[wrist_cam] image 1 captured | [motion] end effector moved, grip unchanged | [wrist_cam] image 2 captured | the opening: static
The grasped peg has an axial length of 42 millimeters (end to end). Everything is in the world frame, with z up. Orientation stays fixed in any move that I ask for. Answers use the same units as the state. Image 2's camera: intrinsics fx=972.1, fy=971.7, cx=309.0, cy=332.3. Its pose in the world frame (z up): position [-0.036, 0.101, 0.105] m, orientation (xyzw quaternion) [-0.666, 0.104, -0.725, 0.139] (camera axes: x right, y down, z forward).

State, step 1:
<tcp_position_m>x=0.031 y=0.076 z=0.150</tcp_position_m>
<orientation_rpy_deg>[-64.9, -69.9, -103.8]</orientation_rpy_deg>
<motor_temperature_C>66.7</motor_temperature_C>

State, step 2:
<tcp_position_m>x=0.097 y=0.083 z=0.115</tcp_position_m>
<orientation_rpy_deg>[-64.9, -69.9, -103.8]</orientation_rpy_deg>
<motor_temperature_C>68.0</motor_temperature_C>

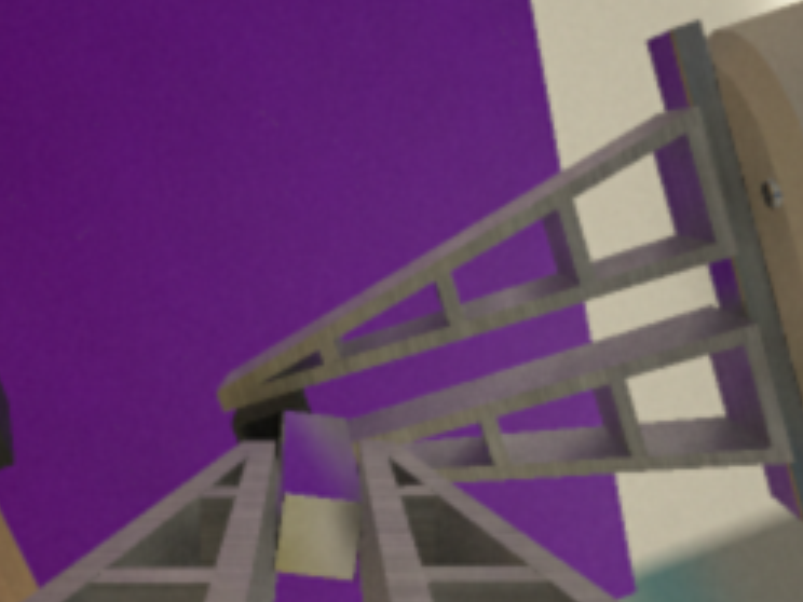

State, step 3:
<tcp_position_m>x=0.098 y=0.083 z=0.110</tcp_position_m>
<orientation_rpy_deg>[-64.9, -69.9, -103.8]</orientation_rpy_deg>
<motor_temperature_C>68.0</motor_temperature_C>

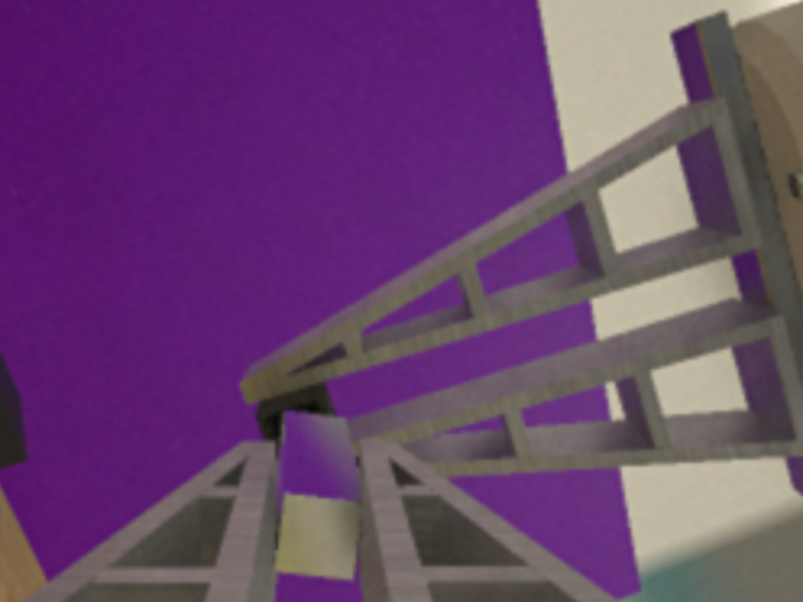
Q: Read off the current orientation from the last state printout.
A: [-64.9, -69.9, -103.8]
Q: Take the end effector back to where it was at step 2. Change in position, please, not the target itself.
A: x=-0.001 y=0.000 z=0.005
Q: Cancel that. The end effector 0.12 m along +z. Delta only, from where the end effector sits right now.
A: x=0.000 y=0.000 z=0.120
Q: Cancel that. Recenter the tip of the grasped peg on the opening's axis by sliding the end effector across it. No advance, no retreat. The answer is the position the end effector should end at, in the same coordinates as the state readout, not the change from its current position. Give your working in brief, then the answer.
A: Now at x=0.098 y=0.083 z=0.110
Move by x=0.001 y=-0.003 z=-0.004
x: 0.098 + 0.001 = 0.099
y: 0.083 - 0.003 = 0.080
z: 0.110 - 0.004 = 0.106
So: x=0.099 y=0.080 z=0.106
